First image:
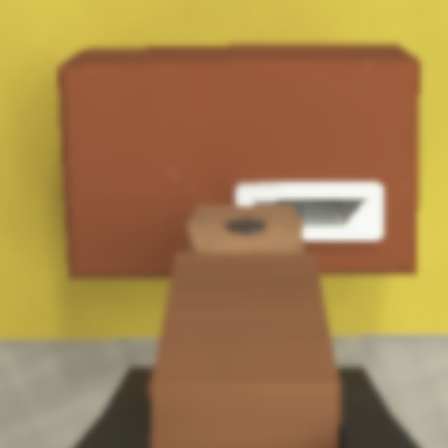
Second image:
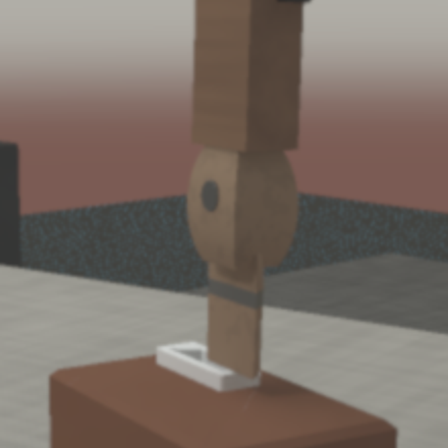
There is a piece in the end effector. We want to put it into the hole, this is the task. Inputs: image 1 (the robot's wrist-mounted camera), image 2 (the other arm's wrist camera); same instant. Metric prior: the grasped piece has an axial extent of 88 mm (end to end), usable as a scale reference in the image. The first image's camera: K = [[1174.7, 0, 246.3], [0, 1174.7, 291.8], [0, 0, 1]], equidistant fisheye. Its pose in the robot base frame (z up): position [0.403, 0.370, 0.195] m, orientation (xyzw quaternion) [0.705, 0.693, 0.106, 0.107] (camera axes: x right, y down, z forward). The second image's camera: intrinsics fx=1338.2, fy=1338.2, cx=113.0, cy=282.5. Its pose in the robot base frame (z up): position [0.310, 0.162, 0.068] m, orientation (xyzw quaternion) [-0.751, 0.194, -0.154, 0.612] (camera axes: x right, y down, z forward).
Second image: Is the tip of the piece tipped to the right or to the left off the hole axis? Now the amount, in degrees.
Left, 1°
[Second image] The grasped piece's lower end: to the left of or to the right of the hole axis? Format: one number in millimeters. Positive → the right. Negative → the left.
5.9
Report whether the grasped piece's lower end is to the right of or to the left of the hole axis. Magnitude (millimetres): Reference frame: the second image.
Right, 5.9 mm
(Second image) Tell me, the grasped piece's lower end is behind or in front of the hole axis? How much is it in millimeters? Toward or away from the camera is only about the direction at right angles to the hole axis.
In front, 9.2 mm
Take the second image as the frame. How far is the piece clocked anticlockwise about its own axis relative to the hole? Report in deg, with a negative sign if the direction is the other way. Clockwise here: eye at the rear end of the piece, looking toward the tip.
-1
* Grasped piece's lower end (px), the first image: (245, 213)
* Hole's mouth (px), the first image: (309, 213)
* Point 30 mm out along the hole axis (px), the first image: (320, 260)
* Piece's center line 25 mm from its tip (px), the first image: (245, 255)
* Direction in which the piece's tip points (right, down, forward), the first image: [0.00, -0.32, 0.95]
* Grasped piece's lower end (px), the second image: (236, 369)
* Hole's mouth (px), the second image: (206, 358)
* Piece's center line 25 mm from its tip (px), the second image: (240, 240)
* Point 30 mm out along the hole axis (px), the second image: (207, 209)
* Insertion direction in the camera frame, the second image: [0.01, 0.98, 0.20]
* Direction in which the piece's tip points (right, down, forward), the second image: [-0.01, 0.98, 0.19]
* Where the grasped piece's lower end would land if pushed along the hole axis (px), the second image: (236, 370)
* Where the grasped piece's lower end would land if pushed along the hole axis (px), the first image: (245, 212)
